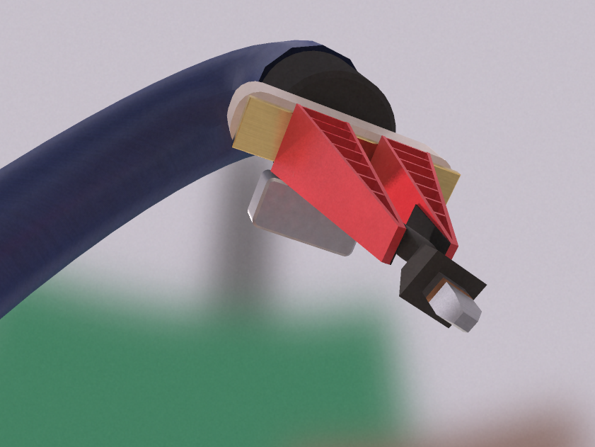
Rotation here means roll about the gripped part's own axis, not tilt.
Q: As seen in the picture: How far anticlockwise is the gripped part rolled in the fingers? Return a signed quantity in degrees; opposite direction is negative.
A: -15.3
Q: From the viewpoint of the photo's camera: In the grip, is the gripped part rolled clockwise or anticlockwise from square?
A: clockwise
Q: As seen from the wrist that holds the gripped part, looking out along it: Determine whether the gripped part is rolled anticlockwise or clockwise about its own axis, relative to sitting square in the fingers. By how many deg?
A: 15.3 degrees anticlockwise
